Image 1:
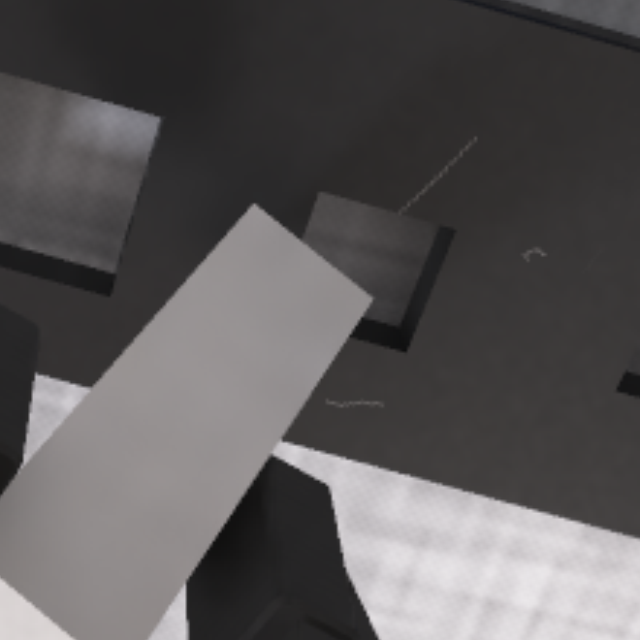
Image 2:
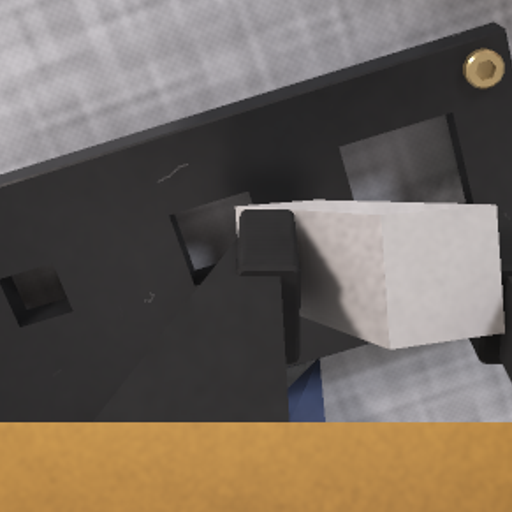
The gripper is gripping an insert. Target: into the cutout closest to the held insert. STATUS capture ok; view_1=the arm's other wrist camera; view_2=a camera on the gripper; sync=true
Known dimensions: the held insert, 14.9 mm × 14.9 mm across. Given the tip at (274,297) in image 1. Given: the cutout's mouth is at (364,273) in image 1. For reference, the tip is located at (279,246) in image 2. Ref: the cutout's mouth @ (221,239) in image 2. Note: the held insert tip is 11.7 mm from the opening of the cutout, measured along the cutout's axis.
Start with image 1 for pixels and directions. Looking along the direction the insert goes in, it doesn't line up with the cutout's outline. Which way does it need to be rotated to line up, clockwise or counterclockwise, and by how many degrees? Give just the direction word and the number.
counterclockwise 17
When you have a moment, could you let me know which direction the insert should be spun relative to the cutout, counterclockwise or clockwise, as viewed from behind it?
Counterclockwise
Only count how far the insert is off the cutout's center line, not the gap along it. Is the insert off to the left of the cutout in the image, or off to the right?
It's off to the left.
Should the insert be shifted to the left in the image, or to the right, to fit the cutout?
It should be shifted to the right.
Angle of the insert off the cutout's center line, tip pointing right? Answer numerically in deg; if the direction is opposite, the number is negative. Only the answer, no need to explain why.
+25
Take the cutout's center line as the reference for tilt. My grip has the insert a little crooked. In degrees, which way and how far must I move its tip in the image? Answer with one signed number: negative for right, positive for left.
25°
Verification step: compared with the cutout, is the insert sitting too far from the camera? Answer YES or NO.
NO
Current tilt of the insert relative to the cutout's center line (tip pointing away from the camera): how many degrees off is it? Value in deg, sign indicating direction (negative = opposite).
-4
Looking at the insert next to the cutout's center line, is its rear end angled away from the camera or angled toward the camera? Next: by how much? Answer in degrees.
away, 4 deg
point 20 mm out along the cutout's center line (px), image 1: (384,353)
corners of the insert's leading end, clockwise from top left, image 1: (254,203), (373,298), (293,385), (182,295)
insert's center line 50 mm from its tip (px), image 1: (27,618)
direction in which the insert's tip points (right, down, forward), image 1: [0.47, -0.50, 0.73]
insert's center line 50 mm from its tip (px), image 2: (425,272)
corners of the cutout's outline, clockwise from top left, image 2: (168,215), (248,191), (271,262), (194,286)
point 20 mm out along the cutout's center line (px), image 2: (224,289)
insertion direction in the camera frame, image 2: [-0.07, -0.34, 0.94]
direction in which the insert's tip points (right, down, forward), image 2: [-0.32, 0.02, 0.95]
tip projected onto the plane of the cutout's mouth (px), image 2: (273,219)
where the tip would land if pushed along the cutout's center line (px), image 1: (270,254)
